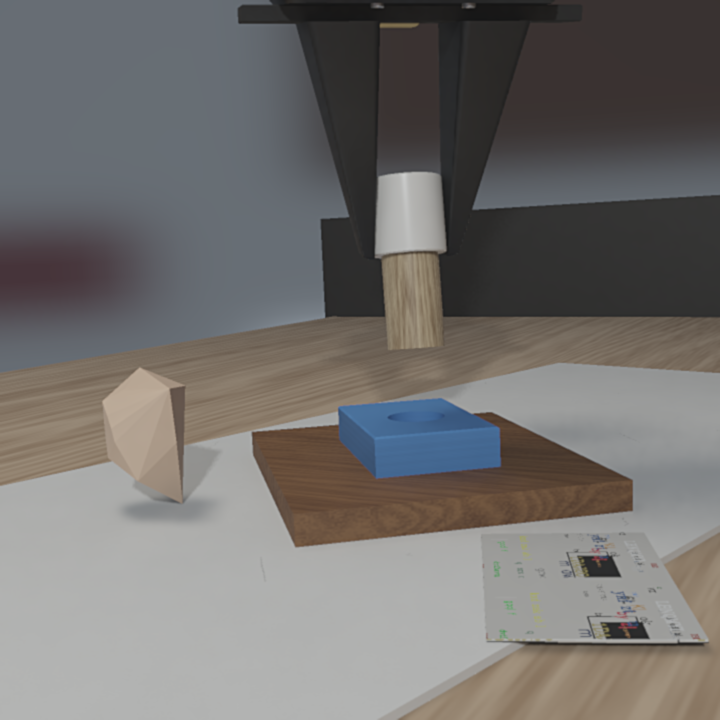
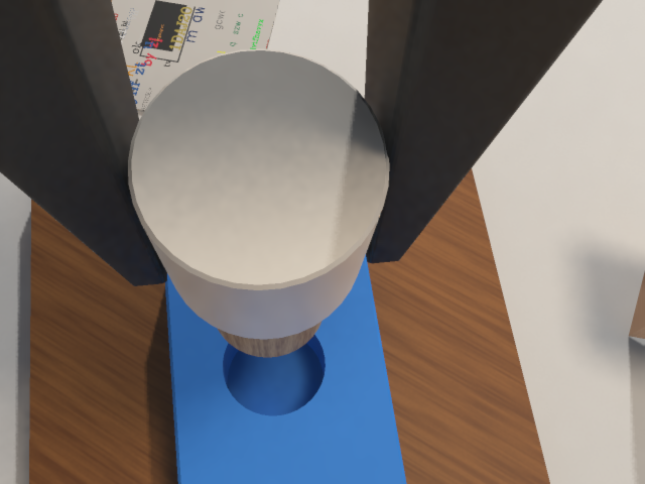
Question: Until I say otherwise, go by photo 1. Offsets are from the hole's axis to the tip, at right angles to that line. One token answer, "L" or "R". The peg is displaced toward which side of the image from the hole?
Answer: R
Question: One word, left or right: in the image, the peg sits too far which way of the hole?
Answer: right
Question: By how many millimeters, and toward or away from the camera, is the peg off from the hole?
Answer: 5.5 mm toward the camera.
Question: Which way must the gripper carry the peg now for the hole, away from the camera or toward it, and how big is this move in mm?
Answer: Away from the camera, 5.5 mm.
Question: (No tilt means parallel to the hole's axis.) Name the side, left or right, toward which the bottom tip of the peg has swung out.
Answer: right
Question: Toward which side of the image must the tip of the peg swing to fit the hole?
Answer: Left
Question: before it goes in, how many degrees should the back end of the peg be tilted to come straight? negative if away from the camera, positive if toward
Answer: +6°
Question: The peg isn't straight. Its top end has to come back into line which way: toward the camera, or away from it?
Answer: toward
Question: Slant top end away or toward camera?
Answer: toward
